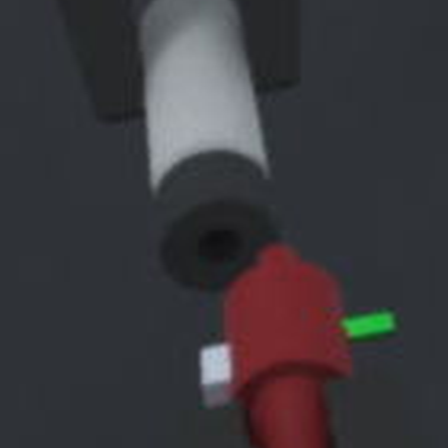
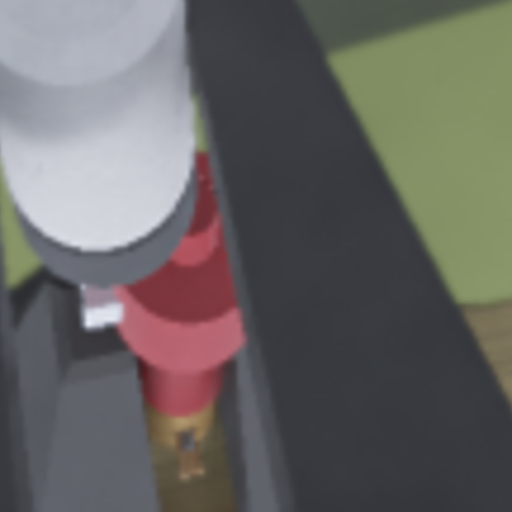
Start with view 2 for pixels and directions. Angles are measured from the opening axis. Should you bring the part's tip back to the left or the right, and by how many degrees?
The left, 2.7°
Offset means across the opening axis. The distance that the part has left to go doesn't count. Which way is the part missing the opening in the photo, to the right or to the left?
It's missing it to the right.
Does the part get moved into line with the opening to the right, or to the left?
left
